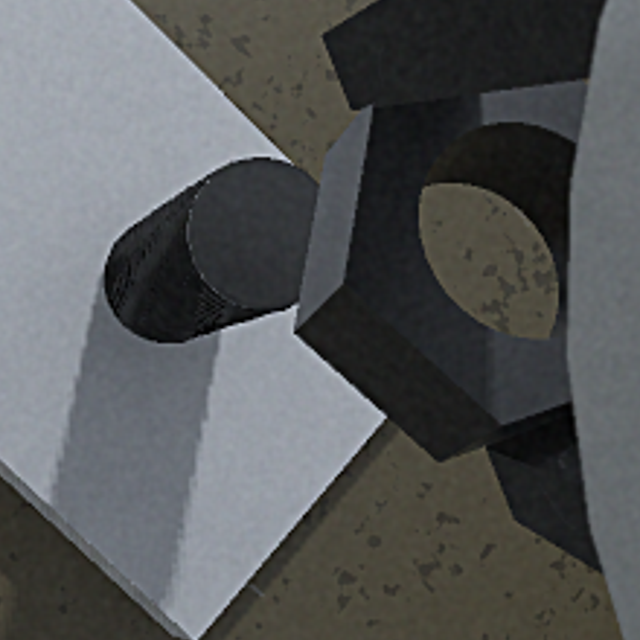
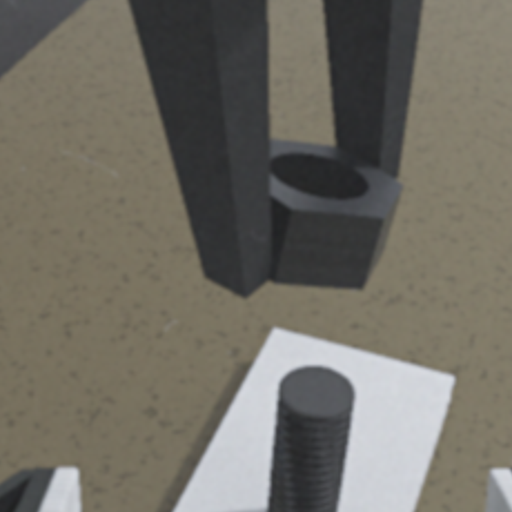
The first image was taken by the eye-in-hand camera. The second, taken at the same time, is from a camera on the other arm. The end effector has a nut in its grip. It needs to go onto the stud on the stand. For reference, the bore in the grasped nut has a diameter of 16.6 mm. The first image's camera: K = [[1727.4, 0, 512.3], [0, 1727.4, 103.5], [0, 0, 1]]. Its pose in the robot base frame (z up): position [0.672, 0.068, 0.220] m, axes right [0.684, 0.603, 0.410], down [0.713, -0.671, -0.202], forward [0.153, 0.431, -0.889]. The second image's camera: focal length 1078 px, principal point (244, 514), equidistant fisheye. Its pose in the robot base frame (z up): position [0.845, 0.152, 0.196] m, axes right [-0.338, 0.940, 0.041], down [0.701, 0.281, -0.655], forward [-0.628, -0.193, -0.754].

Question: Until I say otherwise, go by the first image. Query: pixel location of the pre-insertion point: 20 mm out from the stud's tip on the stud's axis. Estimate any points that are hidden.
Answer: (329, 201)
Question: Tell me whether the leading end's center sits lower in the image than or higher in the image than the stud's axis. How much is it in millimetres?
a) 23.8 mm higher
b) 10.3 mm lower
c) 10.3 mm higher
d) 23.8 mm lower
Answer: b
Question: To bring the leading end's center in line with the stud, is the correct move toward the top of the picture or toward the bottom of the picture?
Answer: up
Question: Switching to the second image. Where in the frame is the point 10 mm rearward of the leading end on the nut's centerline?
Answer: (313, 194)
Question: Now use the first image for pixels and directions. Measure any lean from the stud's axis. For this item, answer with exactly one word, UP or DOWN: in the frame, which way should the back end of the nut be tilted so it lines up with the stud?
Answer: DOWN
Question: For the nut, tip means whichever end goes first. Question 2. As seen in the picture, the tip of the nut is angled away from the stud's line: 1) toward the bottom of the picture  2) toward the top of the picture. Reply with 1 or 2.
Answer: 1
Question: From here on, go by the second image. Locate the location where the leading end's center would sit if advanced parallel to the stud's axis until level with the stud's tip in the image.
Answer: (284, 416)
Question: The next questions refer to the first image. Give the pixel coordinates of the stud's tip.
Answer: (265, 232)
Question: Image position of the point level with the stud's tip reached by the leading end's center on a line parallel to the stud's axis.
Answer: (311, 324)
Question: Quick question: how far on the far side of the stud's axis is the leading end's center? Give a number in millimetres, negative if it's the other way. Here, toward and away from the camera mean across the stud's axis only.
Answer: 1.1
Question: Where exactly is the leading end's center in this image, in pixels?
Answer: (462, 281)
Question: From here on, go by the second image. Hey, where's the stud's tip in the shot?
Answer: (317, 389)
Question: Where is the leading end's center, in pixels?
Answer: (300, 247)
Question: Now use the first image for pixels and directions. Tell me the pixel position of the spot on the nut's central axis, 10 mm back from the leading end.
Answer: (508, 242)
